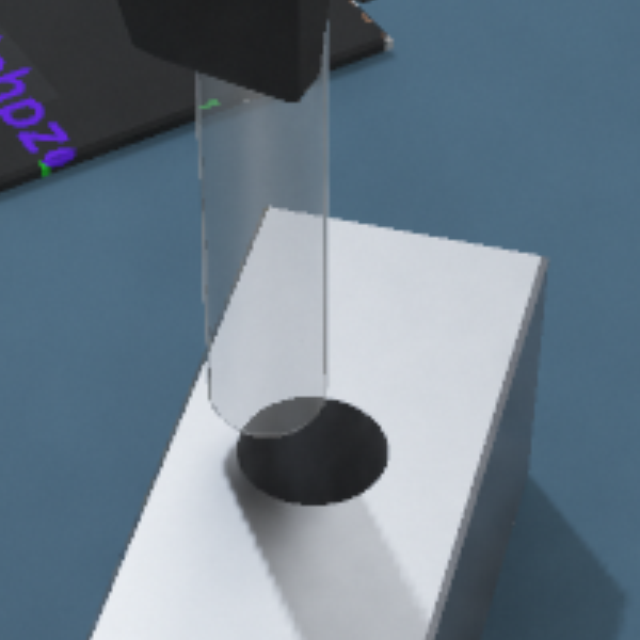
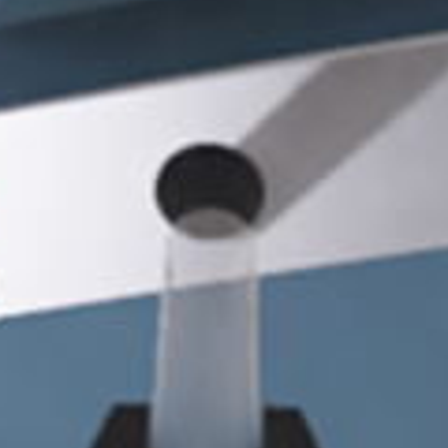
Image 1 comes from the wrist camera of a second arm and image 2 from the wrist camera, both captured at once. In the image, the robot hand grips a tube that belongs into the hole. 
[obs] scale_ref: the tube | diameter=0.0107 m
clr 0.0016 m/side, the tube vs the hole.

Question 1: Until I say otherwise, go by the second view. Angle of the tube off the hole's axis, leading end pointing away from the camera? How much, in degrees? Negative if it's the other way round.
0

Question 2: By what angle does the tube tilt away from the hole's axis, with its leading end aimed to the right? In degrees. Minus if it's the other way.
-3

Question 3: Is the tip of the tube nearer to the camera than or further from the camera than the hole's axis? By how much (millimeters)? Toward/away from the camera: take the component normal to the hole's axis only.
4 mm further

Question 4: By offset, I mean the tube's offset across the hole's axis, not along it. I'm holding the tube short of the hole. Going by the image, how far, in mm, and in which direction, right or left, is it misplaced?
1 mm, right

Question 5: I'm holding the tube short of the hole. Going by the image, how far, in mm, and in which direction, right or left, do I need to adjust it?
1 mm, left
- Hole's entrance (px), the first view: x=312, y=450
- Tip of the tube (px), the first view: x=267, y=397
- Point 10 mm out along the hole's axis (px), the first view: x=314, y=370
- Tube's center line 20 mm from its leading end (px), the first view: x=264, y=237
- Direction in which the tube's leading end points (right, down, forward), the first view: [0.05, 0.71, 0.71]
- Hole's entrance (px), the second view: x=208, y=192
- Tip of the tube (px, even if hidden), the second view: x=210, y=243
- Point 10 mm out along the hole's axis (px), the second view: x=203, y=231
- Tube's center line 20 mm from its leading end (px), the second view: x=208, y=332
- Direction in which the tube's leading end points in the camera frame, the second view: [0.02, -0.55, 0.83]
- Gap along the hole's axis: 5 mm
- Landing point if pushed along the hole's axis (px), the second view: x=212, y=223
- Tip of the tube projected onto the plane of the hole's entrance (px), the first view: x=267, y=437
